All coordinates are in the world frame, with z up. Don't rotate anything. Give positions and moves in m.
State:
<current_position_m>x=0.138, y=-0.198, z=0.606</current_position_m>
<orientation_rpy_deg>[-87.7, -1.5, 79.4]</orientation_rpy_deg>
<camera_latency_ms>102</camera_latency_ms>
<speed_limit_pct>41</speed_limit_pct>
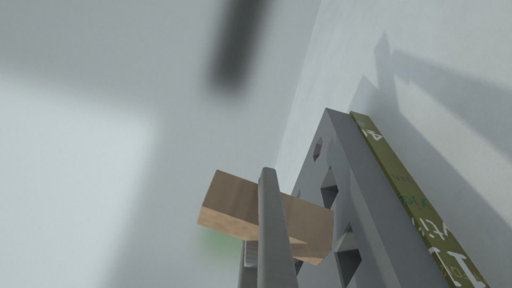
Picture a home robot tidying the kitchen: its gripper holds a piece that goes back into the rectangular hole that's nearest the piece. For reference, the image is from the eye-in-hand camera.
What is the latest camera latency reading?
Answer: 102 ms
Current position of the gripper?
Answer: x=0.138, y=-0.198, z=0.606
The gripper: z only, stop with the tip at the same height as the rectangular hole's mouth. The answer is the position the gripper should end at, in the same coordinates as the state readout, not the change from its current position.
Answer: x=0.138, y=-0.198, z=0.599
